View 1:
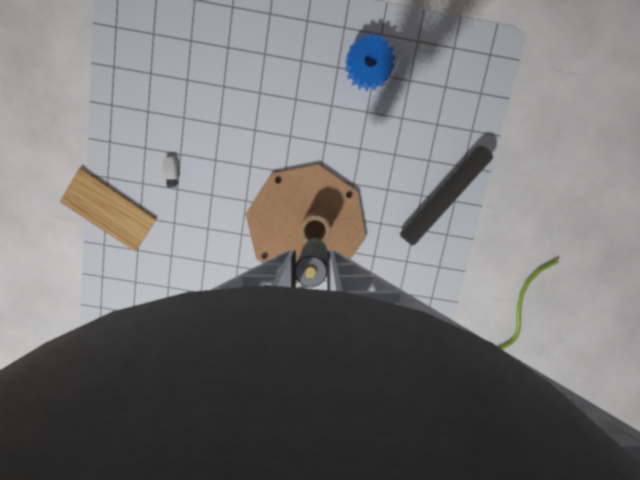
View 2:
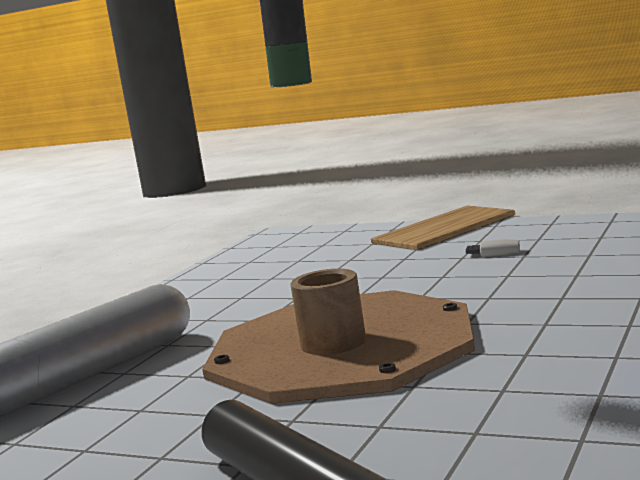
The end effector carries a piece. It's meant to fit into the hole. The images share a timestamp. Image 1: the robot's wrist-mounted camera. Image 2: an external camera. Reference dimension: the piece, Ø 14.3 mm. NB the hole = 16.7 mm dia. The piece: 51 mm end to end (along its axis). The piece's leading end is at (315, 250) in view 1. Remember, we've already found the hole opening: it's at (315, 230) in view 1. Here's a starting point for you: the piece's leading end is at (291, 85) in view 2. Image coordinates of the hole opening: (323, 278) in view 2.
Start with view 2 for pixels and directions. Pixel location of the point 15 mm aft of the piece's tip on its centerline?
(285, 40)
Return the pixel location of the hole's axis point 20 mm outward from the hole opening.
(315, 223)
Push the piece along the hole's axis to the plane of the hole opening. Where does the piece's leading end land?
(321, 278)
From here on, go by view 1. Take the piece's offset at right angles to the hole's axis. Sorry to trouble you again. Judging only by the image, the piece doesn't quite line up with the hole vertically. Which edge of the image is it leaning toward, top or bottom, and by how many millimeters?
Bottom, 0.6 mm
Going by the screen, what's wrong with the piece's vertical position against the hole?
It's low
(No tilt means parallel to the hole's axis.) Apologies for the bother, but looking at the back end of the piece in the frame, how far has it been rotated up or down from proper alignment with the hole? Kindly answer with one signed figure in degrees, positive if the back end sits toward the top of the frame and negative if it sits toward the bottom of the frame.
+2°
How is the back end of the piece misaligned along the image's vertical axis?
Tilted up
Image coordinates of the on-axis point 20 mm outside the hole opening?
(314, 235)
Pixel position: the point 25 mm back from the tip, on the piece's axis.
(313, 259)
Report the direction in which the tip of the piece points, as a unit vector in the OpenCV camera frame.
[0.02, -0.15, 0.99]
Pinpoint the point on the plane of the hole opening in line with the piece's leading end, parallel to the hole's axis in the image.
(316, 231)
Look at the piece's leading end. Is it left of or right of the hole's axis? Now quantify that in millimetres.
0.9 mm right
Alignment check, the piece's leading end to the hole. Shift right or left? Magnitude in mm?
0.9 mm left
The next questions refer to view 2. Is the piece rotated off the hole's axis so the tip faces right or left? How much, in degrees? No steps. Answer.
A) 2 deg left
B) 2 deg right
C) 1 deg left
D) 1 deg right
A
